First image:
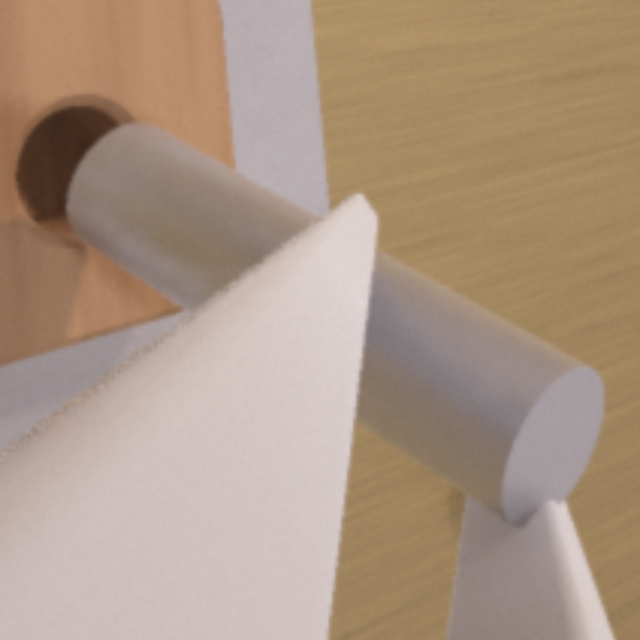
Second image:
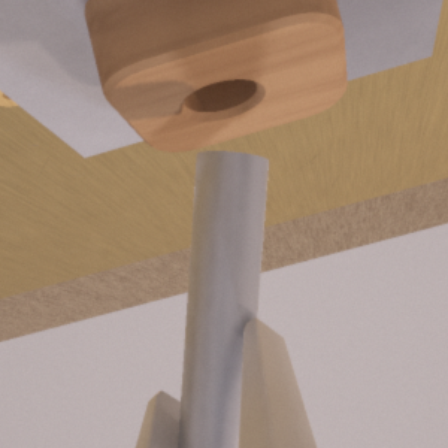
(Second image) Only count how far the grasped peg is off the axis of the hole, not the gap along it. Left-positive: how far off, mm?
0.8 mm
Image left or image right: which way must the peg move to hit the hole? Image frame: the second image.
Image right
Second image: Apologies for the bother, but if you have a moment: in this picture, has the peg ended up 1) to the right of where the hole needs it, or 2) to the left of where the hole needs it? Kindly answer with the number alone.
2
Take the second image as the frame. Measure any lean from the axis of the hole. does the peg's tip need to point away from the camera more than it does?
yes
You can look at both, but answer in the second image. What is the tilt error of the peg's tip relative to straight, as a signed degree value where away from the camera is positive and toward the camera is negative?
-10°
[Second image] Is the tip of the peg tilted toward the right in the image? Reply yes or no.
yes
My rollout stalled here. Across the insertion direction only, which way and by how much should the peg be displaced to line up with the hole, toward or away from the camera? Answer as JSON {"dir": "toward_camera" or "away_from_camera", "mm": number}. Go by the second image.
{"dir": "away_from_camera", "mm": 1.6}
